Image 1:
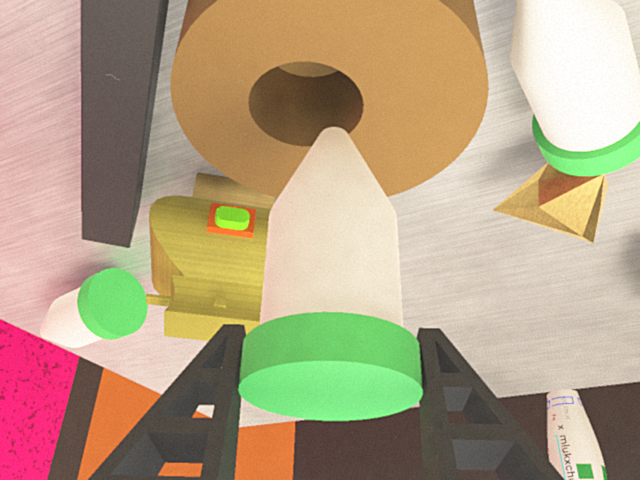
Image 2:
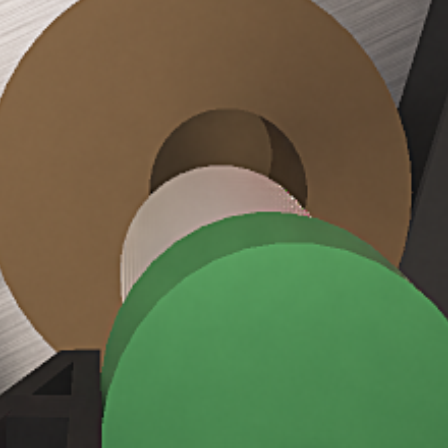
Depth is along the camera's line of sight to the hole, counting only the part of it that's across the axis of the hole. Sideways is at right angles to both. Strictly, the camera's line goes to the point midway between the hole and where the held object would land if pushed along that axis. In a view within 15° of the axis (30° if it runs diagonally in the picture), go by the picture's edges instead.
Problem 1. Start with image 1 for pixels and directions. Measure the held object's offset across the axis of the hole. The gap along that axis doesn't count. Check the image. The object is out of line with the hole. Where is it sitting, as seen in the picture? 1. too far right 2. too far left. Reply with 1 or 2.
1

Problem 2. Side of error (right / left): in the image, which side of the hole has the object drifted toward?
Right

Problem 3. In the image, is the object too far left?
No

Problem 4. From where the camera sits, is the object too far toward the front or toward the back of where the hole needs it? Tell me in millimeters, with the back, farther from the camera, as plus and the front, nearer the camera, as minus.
-1.3 mm

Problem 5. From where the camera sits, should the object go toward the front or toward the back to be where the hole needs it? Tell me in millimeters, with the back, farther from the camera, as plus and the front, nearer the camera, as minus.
+1.3 mm
